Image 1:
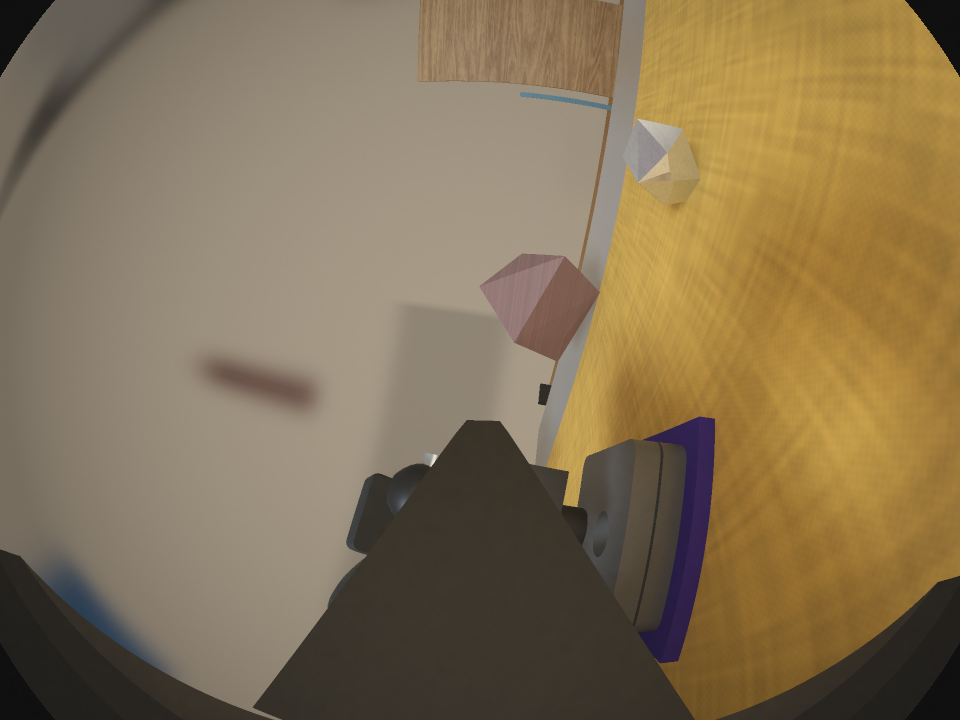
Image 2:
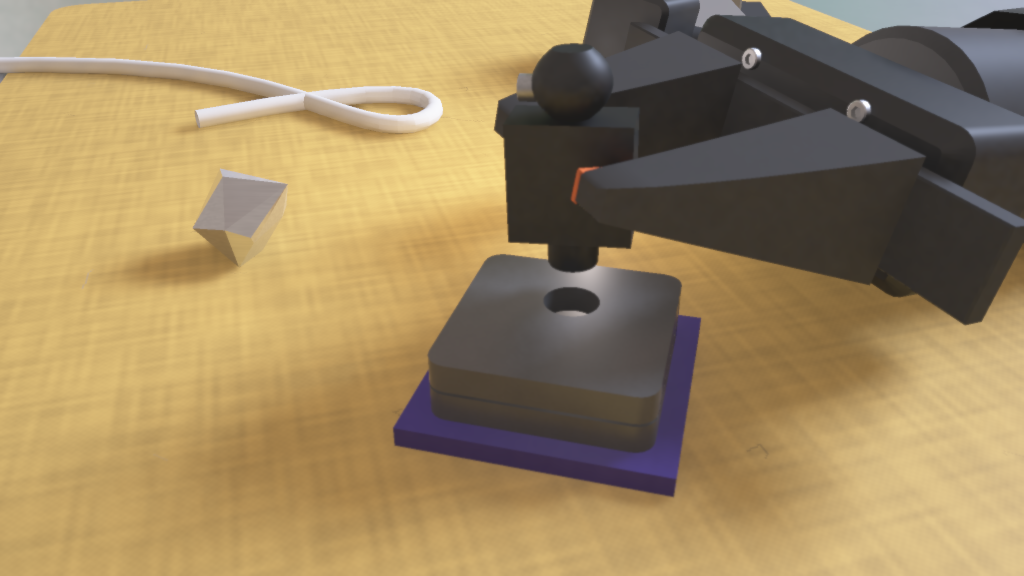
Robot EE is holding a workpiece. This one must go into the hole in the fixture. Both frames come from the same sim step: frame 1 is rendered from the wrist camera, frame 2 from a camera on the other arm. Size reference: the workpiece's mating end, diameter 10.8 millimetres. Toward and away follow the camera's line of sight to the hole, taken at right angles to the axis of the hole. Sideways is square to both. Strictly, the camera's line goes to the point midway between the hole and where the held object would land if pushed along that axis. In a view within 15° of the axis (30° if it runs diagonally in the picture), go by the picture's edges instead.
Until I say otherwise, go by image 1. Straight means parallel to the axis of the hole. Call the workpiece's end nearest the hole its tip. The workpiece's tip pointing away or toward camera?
away
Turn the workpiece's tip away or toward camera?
toward
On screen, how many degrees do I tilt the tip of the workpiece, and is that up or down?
2°, up
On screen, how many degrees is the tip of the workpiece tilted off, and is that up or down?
2°, down
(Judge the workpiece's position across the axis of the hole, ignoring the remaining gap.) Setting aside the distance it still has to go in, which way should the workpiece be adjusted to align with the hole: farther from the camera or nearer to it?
Farther
